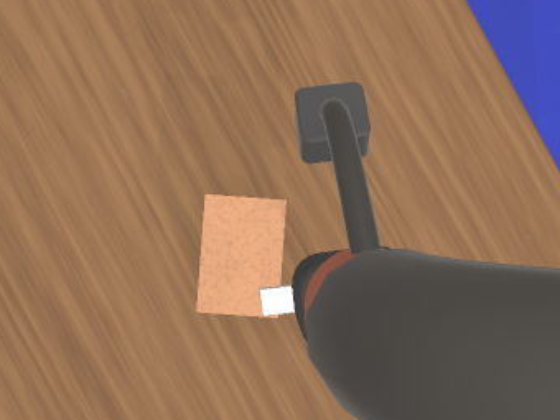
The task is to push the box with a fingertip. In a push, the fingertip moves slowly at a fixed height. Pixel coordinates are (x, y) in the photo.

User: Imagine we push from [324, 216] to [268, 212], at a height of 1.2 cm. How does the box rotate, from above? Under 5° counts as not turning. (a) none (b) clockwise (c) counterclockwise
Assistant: c
